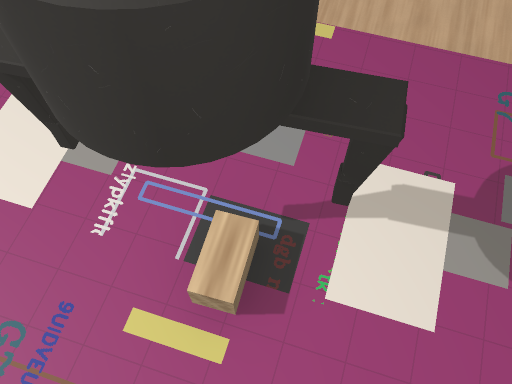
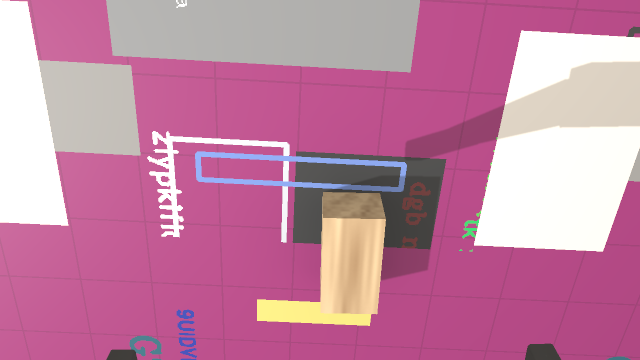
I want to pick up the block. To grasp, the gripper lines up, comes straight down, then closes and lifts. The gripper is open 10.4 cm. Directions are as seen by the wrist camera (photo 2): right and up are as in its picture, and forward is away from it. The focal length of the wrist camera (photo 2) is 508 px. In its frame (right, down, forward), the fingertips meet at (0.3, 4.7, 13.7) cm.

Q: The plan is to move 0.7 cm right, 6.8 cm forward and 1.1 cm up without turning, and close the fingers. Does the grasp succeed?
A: Yes.

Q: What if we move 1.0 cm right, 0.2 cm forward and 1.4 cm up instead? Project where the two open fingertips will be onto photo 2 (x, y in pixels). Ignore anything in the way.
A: (177, 304) and (559, 299)
